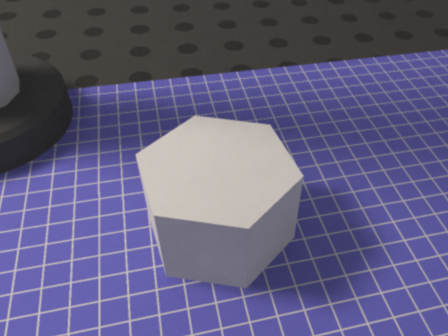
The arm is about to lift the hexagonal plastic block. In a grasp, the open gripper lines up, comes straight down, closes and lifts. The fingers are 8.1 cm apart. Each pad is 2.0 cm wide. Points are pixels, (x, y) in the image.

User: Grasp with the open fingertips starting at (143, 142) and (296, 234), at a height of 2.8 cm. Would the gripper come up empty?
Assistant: No.
